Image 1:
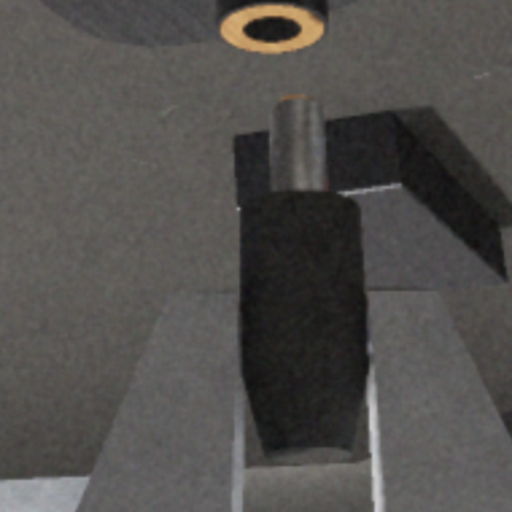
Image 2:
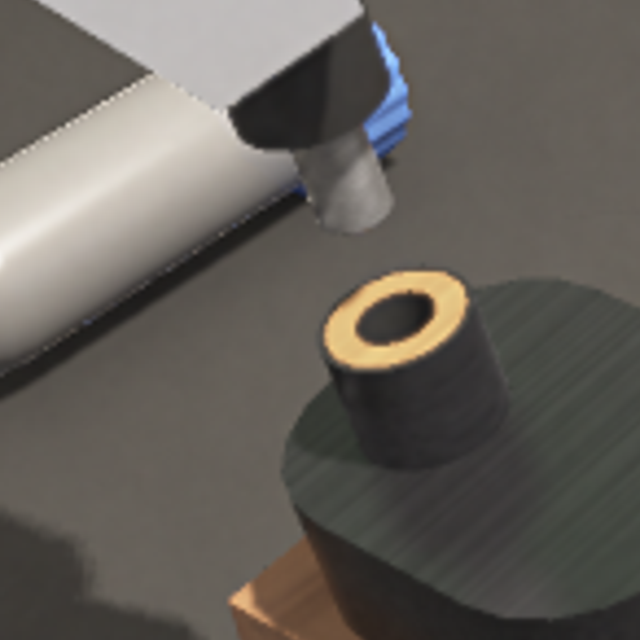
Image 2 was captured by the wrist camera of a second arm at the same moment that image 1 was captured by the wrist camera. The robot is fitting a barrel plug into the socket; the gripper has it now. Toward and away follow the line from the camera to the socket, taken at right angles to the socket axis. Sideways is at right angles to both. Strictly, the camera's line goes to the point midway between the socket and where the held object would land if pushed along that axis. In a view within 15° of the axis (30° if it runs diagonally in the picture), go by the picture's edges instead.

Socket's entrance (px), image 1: (272, 29)
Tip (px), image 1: (296, 102)
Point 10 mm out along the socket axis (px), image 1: (274, 120)
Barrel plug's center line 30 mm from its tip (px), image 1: (306, 427)
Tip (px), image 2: (359, 219)
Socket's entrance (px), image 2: (396, 318)
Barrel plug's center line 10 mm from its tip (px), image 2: (317, 112)
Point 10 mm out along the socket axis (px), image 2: (355, 214)
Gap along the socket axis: 8.0 mm
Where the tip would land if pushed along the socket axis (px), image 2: (391, 301)
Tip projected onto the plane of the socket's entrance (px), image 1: (293, 29)
